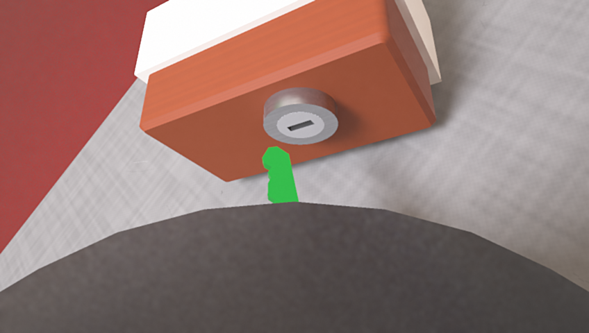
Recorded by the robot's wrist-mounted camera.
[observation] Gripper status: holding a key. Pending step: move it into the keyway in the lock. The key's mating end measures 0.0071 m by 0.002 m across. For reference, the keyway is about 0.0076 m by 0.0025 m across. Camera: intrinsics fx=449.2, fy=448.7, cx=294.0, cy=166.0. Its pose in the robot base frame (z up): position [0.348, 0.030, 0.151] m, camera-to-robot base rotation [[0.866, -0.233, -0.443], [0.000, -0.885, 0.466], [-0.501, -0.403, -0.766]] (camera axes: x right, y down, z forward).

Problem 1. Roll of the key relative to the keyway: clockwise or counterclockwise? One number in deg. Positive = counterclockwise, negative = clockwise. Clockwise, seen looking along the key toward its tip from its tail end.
-30
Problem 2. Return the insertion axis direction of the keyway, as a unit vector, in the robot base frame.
[0.00, 1.00, 0.00]
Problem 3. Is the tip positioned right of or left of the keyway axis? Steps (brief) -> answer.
Tip at (272, 149), keyway at (300, 125)
Gap along the axis ≈ 11.9 mm
Pushed straight in, it lands at (273, 110)
Its miss has a component of 26.8 px left
Scale that way ≈ 3.7 px/mm
Offset = 26.8 / 3.7 = 7.2 mm
Answer: Left
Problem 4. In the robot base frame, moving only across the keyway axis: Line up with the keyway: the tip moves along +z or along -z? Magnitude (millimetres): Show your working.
Move right ≈ 7.2 mm, along [0.86, 0.00, -0.52]
Move farther from the camera ≈ 7.2 mm, along [-0.52, 0.00, -0.86]
z: 7.2 × -0.52 + 7.2 × -0.86 = -9.9 mm
Answer: -z, 9.9 mm
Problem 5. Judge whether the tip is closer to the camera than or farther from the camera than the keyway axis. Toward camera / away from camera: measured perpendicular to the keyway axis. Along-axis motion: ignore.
Closer
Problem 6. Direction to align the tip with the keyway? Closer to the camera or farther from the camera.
Farther
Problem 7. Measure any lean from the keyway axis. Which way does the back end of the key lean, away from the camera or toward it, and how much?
Toward the camera, 11 degrees.
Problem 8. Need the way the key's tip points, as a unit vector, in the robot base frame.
[-0.24, 0.97, -0.07]
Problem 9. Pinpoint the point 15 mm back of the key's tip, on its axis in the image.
(282, 198)
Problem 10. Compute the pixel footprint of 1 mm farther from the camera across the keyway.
2.0
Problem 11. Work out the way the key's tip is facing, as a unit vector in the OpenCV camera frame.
[-0.17, -0.77, 0.61]
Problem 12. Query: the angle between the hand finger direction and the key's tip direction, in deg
46°
